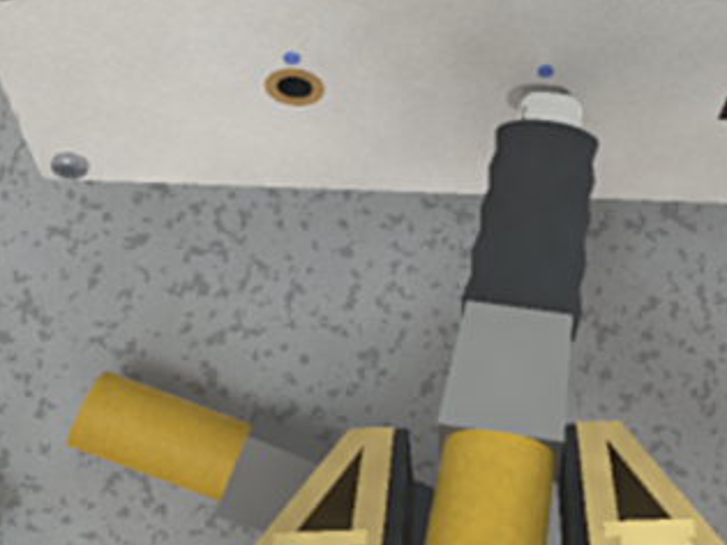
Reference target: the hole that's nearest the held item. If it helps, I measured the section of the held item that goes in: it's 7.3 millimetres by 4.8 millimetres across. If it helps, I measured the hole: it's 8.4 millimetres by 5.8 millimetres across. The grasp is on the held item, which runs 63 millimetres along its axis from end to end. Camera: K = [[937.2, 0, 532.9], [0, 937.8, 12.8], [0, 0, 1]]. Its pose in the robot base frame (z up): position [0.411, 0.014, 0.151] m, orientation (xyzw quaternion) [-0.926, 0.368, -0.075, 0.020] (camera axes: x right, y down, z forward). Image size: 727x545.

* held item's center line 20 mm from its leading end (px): (530, 247)
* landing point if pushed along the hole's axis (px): (550, 82)
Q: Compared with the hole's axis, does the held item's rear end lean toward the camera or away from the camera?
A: toward
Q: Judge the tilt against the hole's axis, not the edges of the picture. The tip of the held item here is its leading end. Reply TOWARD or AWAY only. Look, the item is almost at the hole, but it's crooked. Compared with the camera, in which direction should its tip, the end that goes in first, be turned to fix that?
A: TOWARD
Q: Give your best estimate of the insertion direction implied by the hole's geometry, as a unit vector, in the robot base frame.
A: [0.57, 0.54, -0.62]
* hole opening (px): (539, 99)
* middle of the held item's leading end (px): (551, 105)
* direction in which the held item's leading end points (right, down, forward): [0.13, -0.68, 0.72]
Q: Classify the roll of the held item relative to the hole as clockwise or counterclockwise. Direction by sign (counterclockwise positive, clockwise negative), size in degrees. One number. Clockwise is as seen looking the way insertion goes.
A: 5.4
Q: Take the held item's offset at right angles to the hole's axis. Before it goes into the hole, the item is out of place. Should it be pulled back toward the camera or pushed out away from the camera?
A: Pushed out
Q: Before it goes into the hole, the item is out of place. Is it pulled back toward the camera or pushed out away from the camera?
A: Pulled back
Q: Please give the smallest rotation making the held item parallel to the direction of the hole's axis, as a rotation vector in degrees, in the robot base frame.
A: [6, 3, 8]
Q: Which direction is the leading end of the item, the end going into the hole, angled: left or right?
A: right
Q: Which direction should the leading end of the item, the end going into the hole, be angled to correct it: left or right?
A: left
